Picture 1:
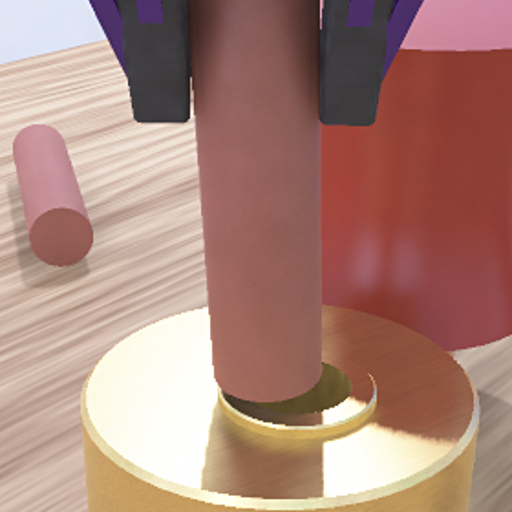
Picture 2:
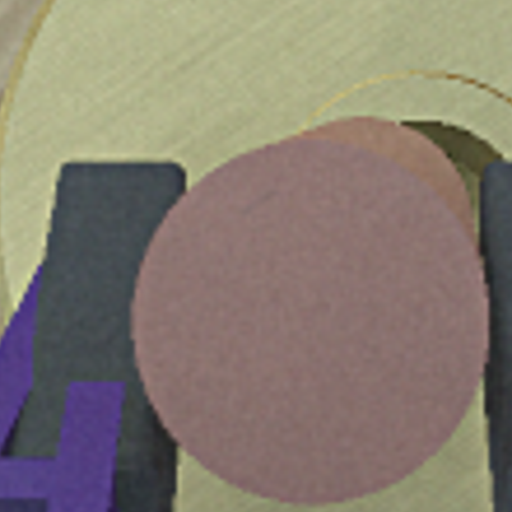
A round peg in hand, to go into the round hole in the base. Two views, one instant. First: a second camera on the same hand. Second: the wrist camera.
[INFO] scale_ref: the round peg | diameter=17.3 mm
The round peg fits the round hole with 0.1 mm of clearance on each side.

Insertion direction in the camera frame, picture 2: [0.00, 0.21, 0.98]
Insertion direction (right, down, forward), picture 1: [-0.02, 0.87, 0.49]
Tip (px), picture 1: (267, 369)
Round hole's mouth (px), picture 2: (422, 231)
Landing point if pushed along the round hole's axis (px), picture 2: (362, 229)
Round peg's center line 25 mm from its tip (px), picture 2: (350, 250)
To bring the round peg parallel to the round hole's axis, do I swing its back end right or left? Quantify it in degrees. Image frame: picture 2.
3 degrees right
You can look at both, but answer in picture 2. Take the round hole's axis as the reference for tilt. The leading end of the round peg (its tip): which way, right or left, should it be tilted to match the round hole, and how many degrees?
Left, 3°
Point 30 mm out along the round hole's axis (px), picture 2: (437, 218)
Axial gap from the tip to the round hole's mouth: 2.7 mm
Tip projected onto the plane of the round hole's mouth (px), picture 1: (267, 384)
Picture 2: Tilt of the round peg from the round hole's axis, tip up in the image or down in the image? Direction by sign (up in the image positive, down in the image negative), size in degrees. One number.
5
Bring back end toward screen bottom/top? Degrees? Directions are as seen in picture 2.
Toward screen top, 5°
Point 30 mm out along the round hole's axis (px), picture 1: (302, 208)
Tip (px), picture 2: (362, 228)
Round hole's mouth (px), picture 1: (297, 385)
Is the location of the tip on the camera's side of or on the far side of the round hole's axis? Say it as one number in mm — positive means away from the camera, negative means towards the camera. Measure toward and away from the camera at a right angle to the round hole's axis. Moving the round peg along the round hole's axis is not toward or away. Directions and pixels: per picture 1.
0.0
